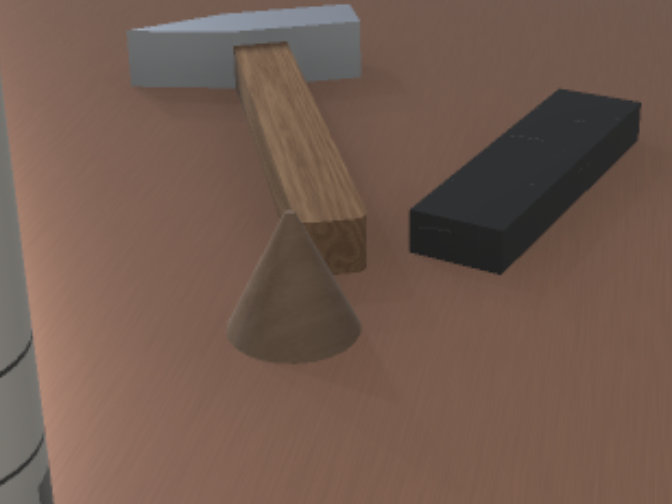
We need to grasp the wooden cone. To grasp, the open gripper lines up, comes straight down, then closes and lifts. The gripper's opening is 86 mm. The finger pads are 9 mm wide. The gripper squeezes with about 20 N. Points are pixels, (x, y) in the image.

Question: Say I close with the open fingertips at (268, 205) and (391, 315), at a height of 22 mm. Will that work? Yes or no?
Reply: No
